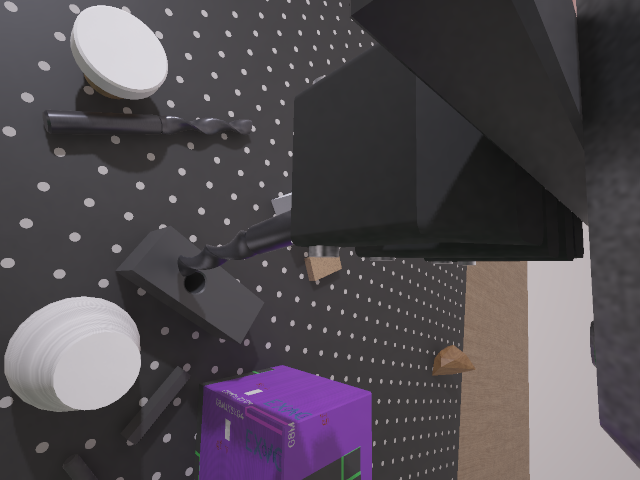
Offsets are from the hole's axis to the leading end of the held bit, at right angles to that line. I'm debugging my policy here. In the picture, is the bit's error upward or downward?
Upward

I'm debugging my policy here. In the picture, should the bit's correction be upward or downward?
Downward

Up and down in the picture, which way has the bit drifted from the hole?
Up

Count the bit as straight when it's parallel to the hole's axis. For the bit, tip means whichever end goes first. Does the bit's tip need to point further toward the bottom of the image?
No

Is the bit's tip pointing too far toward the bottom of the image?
Yes

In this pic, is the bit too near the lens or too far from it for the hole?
Too near
